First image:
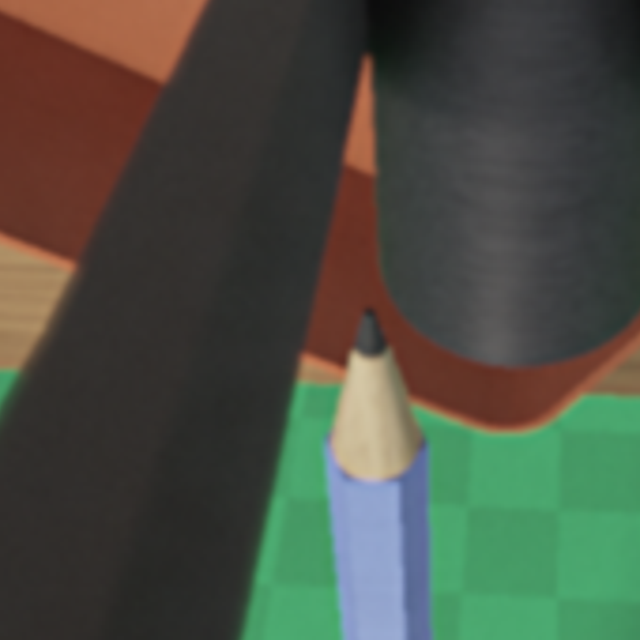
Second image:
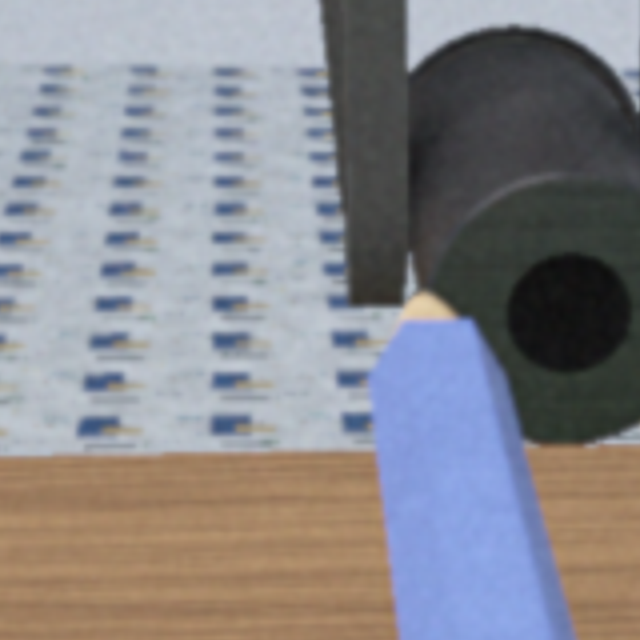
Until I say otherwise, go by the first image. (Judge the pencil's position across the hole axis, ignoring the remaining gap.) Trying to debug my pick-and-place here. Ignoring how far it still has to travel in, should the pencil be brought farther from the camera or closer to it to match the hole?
Farther
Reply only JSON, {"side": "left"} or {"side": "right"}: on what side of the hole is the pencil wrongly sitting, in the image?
{"side": "left"}
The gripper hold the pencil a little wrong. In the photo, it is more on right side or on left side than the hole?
Left side
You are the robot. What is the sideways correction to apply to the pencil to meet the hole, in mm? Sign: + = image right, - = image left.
+12 mm
